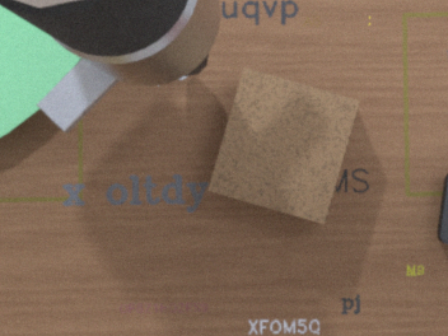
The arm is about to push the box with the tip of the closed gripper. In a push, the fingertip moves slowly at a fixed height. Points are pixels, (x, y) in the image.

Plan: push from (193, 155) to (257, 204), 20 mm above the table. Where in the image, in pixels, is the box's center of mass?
(286, 148)

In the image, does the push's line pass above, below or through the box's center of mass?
Below it

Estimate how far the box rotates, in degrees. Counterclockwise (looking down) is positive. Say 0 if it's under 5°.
39
